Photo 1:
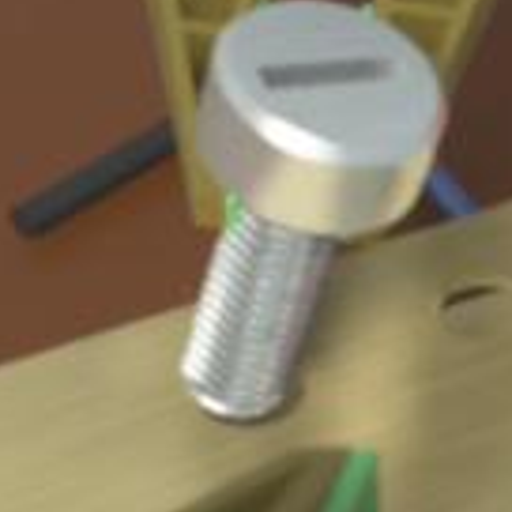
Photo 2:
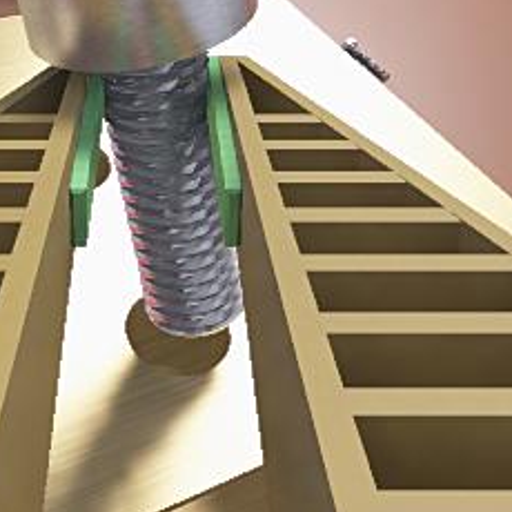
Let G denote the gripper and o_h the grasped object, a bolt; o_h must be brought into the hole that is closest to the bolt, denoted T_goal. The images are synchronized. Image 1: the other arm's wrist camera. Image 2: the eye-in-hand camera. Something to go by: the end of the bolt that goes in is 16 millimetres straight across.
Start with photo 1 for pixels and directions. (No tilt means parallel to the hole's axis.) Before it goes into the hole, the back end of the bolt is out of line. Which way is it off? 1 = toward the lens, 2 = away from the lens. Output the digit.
1

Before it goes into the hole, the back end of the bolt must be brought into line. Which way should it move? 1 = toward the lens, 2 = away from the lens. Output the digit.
2

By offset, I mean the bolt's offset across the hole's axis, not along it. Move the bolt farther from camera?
Yes

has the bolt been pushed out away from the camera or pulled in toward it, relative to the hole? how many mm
pulled in toward the camera, 1 mm

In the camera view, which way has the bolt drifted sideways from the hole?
To the left

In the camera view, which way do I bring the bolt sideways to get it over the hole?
To the right

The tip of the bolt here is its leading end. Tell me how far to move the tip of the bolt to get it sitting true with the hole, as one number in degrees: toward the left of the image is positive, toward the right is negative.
-16°

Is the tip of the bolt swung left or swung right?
It's swung left.

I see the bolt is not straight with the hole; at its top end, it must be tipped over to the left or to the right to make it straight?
It must be tipped to the left.
